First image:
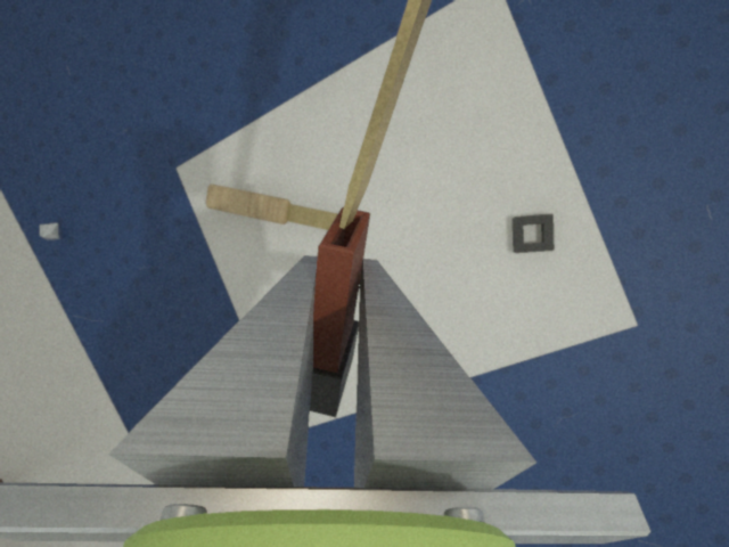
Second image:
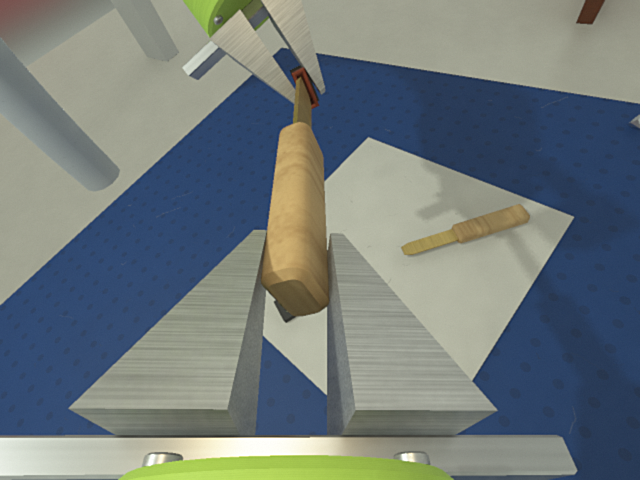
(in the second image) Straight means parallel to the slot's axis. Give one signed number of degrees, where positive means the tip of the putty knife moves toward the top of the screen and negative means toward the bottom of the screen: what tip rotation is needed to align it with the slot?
-18
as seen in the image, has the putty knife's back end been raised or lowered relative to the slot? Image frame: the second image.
it's been lowered.
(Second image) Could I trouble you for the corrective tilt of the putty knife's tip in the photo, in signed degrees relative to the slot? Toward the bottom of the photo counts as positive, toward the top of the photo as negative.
+18°
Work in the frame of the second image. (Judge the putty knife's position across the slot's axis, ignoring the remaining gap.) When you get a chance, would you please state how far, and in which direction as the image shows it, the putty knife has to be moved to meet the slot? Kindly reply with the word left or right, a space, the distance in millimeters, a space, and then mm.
right 0.8 mm
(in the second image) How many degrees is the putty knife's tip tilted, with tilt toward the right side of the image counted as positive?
2°
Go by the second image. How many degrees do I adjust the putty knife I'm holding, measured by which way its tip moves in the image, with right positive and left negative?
-2°
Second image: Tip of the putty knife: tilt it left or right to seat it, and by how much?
Left by 2°
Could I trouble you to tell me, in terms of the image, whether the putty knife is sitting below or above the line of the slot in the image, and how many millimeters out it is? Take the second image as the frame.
Above, 1.6 mm
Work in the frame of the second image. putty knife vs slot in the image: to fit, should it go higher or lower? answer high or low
low
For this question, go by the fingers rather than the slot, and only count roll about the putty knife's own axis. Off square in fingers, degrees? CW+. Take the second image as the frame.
-26°
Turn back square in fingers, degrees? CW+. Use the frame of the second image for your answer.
+26°
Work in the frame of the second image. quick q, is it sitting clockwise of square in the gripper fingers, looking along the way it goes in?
no
